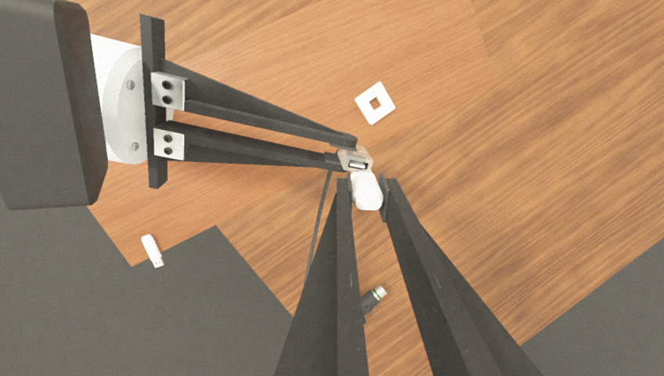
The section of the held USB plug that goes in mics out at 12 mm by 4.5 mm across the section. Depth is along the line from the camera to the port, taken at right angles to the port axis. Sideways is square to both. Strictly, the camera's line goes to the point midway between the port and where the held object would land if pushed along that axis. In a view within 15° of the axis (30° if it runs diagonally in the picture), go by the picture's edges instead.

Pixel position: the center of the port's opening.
(358, 165)

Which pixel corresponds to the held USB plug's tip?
(360, 172)

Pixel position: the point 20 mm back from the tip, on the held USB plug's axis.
(363, 182)

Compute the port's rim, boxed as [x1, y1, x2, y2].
[347, 159, 369, 170]

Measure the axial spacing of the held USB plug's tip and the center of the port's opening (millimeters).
6.9 mm

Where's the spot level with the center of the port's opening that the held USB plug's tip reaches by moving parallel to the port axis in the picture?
(358, 168)

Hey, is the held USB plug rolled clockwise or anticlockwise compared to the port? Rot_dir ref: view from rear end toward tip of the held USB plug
Anticlockwise

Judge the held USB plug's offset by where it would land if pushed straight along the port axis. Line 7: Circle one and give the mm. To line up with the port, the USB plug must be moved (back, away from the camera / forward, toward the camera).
Forward, toward the camera, 2.1 mm

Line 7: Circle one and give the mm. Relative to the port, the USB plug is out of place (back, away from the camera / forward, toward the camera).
Back, away from the camera, 2.1 mm

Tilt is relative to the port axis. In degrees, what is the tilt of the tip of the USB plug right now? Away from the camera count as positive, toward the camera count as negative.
+12.8°

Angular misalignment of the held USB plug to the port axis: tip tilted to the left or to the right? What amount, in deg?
Right, 3.4°

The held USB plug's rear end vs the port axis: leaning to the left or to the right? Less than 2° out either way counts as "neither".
Left
